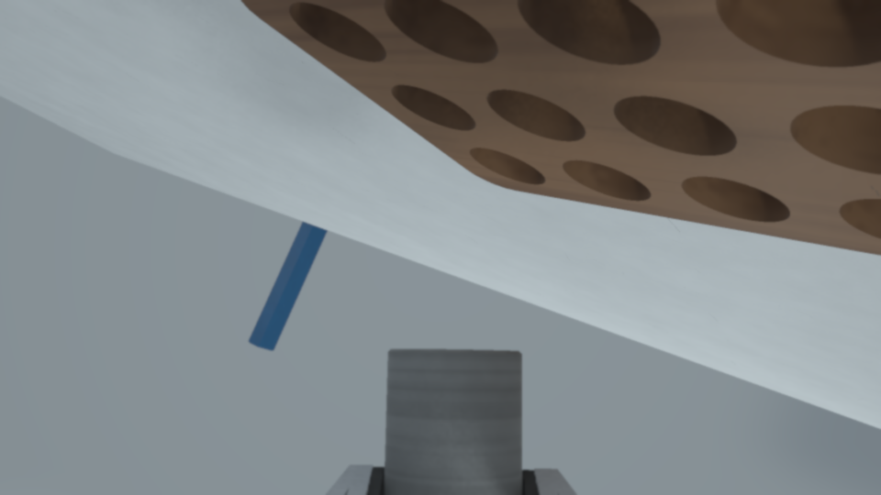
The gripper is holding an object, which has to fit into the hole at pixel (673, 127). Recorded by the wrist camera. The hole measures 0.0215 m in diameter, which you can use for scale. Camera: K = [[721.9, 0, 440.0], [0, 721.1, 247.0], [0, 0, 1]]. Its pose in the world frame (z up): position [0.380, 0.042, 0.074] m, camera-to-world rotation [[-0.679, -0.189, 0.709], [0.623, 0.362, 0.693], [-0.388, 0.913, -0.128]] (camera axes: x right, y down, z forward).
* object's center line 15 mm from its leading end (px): (453, 447)
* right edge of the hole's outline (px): (734, 148)
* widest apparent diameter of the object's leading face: 128 px
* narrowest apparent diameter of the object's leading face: 1 px
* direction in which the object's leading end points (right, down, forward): [0.02, -0.99, 0.15]
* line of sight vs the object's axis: 89°
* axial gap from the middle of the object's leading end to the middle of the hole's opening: 50 mm
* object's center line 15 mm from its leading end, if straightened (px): (417, 439)
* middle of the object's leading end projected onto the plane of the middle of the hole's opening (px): (569, 73)
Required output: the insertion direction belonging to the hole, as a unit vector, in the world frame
[0.00, 0.00, -1.00]
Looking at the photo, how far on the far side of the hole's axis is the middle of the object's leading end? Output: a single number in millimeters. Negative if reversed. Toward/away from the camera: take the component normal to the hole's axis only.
-7
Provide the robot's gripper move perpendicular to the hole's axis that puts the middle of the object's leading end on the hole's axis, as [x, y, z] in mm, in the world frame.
[-11.5, 17.3, 0.0]
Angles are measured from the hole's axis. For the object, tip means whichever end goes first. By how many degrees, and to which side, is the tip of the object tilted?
22° to the left
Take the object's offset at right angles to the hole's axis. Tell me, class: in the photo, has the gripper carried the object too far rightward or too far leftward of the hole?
It has carried it too far leftward.
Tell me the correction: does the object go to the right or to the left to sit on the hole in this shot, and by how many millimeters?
To the right, 20 millimeters
